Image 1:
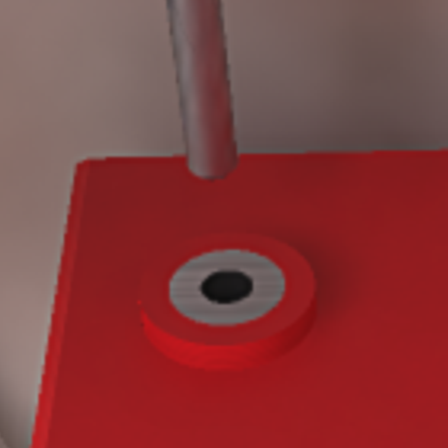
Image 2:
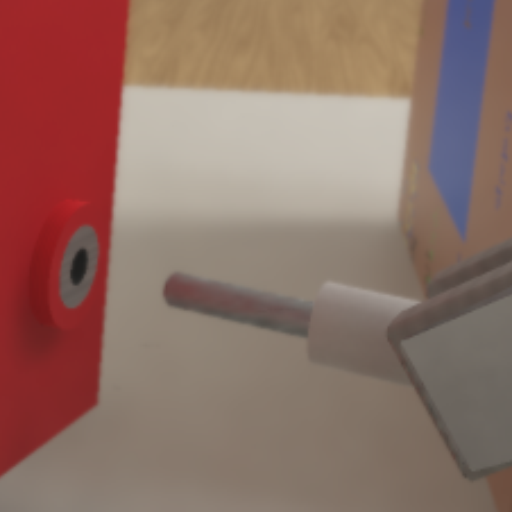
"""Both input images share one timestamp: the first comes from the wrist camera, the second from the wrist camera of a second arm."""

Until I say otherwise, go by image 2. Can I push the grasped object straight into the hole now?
Yes. It's lined up and straight, so slide it straight in.
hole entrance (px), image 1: [227, 287]
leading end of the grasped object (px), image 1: [213, 169]
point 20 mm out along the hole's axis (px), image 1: [202, 71]
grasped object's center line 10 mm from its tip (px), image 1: [199, 52]
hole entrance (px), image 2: [79, 266]
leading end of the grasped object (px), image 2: [168, 287]
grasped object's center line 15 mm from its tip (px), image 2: [294, 316]
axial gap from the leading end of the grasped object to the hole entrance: 11.5 mm
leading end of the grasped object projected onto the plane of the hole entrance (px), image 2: [79, 267]
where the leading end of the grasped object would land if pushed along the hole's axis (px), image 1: [226, 286]
